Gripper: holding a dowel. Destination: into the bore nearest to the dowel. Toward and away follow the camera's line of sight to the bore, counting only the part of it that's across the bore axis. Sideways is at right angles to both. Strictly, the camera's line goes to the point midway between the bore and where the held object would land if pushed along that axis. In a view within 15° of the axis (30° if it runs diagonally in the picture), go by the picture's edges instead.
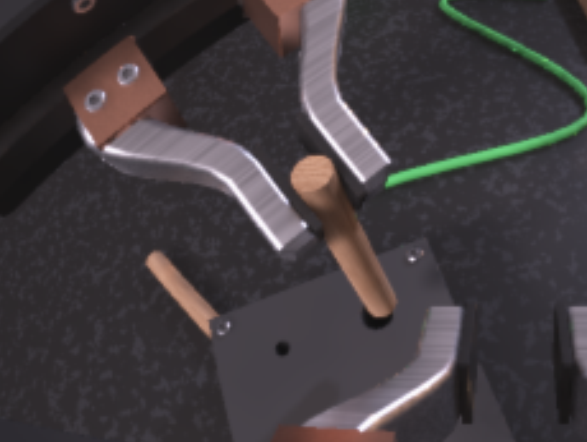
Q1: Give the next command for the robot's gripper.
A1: Swing the dowel's top 3° right, pivoting on its tip. Shift the dowel 2 mm left and 6 mm away from the camera. Then push it straight in.
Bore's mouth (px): (376, 312)
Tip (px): (381, 302)
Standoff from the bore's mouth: 16 mm
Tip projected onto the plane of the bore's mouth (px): (392, 326)
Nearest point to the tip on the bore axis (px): (364, 287)
